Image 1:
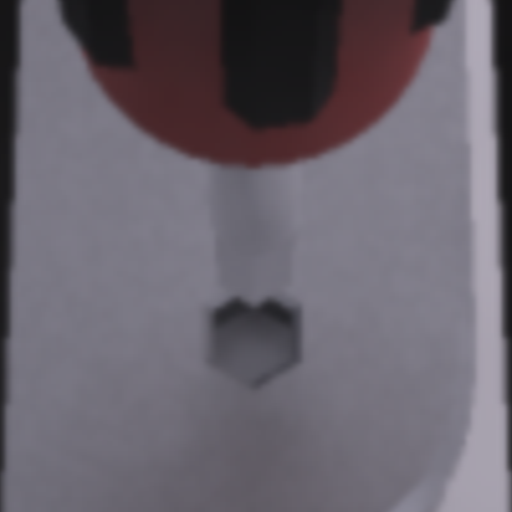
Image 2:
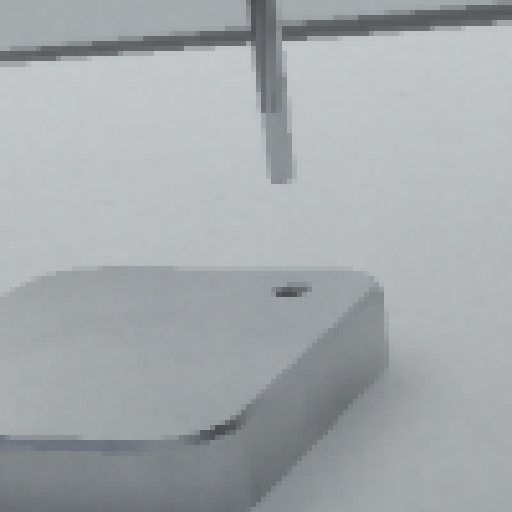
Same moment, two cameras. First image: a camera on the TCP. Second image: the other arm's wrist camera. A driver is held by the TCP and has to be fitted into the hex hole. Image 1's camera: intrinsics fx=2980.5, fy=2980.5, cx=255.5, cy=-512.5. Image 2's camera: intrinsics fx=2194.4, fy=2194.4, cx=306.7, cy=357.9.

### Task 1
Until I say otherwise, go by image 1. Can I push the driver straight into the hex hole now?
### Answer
Yes. It's lined up and straight, so slide it straight in.
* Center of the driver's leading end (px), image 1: [254, 264]
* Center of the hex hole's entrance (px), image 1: [252, 332]
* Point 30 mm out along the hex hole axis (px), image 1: [249, 175]
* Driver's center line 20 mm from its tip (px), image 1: [254, 146]
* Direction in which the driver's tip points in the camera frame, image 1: [0.00, 0.47, 0.88]
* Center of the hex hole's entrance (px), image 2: [292, 290]
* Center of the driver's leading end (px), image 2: [282, 181]
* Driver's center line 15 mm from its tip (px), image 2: [269, 71]
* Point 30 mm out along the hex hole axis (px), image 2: [267, 75]
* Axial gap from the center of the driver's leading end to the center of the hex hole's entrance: 15.4 mm
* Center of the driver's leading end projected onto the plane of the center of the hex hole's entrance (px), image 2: [294, 290]
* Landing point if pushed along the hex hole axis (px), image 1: [255, 337]
